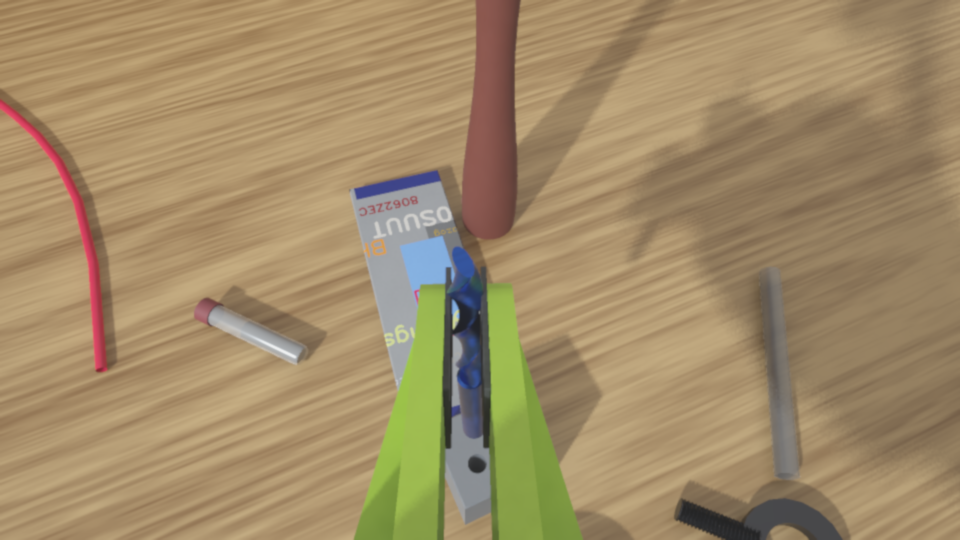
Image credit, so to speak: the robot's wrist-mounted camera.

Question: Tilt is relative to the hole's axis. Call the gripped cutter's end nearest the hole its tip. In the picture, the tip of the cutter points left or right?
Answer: right
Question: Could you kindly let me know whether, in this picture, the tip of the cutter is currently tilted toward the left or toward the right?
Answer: The tip is tilted toward the right.
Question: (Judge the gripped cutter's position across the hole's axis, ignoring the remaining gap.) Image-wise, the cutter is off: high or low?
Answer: Low
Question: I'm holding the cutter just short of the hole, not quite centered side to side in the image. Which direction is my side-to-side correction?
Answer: Rightward.
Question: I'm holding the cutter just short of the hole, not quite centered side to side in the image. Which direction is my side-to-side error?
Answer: Leftward.
